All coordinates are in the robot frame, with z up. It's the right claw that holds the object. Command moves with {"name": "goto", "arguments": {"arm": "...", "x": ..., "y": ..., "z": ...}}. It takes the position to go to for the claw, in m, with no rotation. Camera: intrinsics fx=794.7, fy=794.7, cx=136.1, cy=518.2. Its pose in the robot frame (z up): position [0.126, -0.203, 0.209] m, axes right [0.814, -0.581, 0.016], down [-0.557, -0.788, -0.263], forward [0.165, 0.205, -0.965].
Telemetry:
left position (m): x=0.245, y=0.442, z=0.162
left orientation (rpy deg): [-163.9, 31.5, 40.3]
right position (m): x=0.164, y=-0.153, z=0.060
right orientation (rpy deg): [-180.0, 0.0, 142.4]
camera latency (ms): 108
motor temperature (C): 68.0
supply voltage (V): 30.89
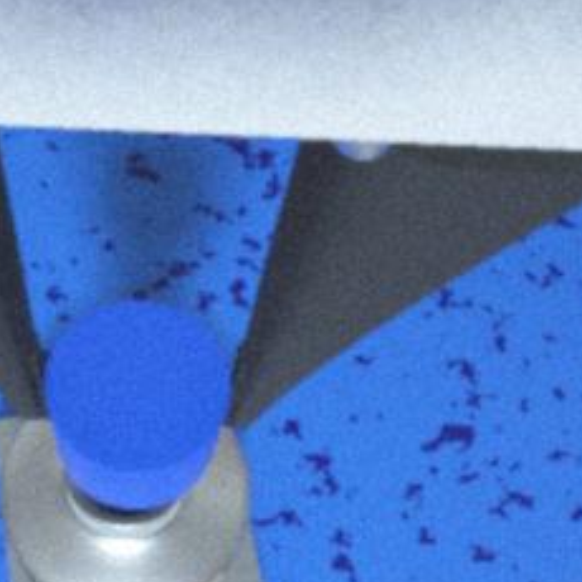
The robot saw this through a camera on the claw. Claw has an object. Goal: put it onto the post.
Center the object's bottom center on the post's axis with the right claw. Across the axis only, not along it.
{"name": "goto", "arguments": {"arm": "right", "x": 0.162, "y": -0.153, "z": 0.060}}
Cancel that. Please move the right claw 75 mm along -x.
{"name": "goto", "arguments": {"arm": "right", "x": 0.089, "y": -0.153, "z": 0.060}}
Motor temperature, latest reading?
68.0 C
